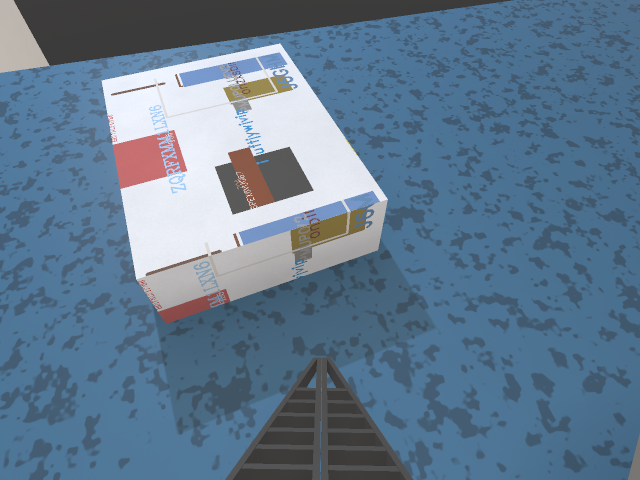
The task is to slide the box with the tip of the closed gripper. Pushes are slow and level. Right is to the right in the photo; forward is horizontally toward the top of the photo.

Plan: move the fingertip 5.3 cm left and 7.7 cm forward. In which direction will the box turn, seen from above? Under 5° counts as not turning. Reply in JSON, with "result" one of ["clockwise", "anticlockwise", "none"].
{"result": "clockwise"}
